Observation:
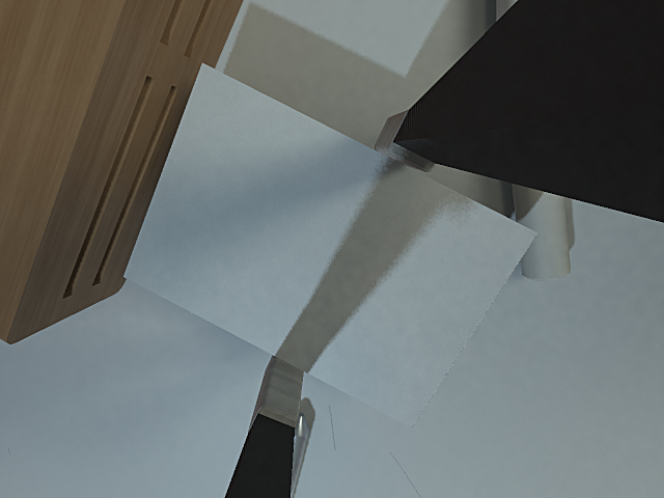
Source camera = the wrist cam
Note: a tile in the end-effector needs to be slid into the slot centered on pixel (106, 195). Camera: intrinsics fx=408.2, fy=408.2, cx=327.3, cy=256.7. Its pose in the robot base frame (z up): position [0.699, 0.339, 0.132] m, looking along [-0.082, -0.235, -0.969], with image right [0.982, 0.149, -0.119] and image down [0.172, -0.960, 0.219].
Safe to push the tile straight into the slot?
Not yet. Move the tile 11.8 mm toward the bottom of the picture and 4.8 mm to the near side. Then slide it straight in.
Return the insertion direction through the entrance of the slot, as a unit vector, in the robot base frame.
[-0.94, 0.34, 0.00]
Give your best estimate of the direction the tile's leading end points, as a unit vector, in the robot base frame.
[-0.95, 0.30, -0.02]
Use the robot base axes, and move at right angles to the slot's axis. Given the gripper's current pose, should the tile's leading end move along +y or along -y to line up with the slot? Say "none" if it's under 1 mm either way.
-y
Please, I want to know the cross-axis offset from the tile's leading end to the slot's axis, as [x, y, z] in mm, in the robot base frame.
[-3.3, -9.0, 8.3]
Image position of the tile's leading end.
(162, 177)
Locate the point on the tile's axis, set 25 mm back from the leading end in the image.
(241, 217)
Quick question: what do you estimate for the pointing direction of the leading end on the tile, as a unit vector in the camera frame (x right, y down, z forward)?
[-0.89, -0.46, 0.02]
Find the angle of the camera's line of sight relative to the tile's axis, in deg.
64
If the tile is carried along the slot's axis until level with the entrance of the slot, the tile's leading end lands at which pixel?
(136, 162)
